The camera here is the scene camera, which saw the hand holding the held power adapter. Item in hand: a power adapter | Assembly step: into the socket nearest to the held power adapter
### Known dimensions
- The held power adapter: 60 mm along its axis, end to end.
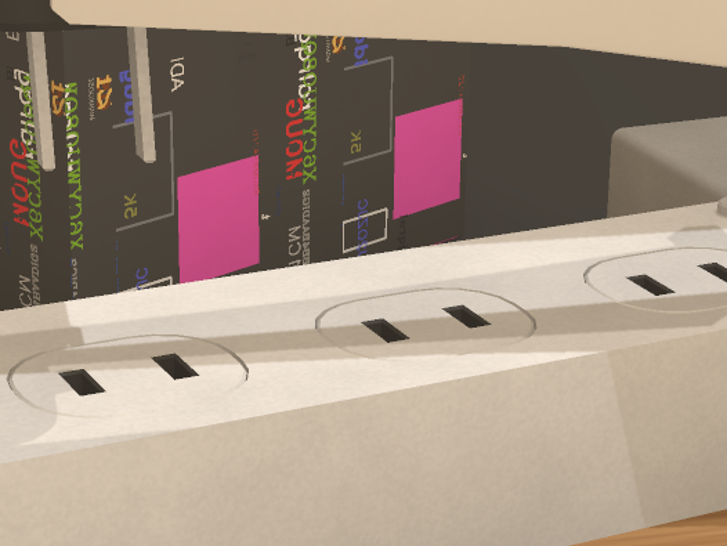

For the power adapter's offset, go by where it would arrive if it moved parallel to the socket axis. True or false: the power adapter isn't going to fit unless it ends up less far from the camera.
True
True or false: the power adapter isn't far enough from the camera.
False
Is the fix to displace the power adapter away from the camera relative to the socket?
No
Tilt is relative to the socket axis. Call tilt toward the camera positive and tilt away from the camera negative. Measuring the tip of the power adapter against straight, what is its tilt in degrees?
+8.7°
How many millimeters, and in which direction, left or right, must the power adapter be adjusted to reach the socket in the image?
3.2 mm, right
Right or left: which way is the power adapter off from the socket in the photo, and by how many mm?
Left, 3.2 mm
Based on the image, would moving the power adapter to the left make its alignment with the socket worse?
Yes
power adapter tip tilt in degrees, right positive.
2.6
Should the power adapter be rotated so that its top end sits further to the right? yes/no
yes
